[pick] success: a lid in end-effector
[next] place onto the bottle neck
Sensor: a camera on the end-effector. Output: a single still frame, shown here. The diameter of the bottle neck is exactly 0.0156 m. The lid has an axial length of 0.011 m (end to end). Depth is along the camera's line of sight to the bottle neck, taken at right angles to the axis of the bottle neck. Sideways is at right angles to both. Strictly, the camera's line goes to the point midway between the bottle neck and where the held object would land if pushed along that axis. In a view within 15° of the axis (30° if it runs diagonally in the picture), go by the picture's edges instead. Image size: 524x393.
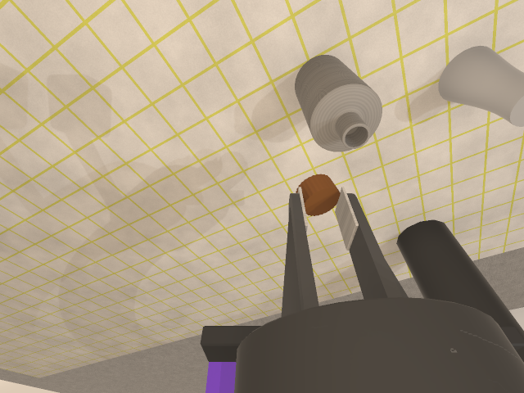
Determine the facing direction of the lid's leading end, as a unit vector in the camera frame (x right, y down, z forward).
[-0.28, -0.70, 0.66]

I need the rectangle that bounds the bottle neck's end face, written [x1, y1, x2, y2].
[342, 123, 370, 149]

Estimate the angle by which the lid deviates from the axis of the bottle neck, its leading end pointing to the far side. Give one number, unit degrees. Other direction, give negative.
-12

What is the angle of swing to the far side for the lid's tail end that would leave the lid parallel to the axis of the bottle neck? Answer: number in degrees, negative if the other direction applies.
-12

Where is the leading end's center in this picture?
(313, 188)

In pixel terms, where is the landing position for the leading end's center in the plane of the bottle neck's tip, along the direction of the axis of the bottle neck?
(309, 174)

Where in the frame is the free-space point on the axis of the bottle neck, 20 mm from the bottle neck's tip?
(369, 156)

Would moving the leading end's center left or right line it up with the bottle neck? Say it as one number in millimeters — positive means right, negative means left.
+32.8

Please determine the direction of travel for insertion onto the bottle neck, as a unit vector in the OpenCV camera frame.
[-0.03, -0.65, 0.76]

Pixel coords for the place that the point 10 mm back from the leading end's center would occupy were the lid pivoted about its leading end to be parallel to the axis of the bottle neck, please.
(316, 200)

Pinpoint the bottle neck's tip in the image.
(356, 137)

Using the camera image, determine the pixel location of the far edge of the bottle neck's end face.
(360, 147)

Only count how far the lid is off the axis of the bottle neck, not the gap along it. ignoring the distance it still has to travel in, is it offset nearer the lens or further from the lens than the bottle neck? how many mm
further from the lens, 10.2 mm

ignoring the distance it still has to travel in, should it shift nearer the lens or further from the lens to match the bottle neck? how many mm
nearer the lens, 10.2 mm

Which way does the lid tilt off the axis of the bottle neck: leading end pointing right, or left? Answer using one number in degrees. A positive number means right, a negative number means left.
-9
